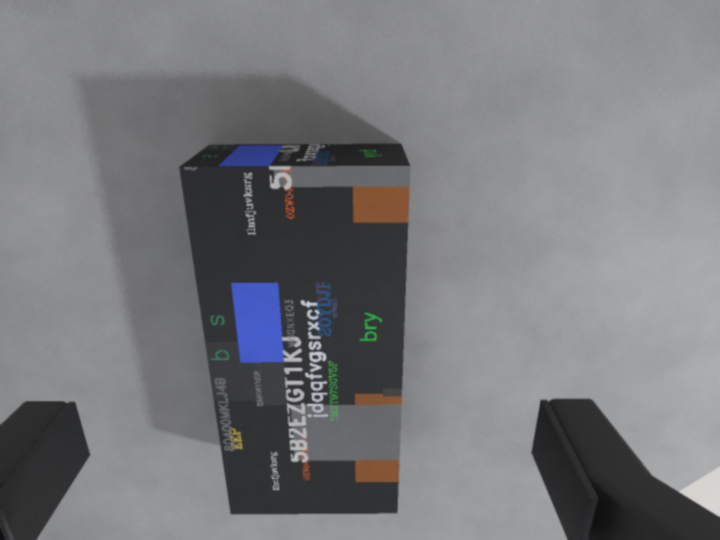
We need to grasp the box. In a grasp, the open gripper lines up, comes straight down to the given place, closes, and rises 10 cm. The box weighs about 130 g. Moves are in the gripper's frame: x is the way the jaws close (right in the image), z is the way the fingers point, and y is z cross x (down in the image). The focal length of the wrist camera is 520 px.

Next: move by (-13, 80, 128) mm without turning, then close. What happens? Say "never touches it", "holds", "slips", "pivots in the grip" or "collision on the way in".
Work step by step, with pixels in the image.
Open fingertips: (218, 375) and (405, 375)
Their height above the table: 3 mm
Way in: clear.
The fingers overlap it by 36 mm from their tips.
Width at the pads: 78 mm
Once gripped, the pads press on it head-on.
Weight: about 130 g
Center of mass: (310, 341), 30 mm horizontally from the middle of where it's gripped
The pads can hold that.
Answer: holds

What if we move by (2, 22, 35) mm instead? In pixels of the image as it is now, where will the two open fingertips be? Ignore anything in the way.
(168, 402) and (493, 400)

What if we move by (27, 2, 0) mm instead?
(217, 434) and (665, 432)
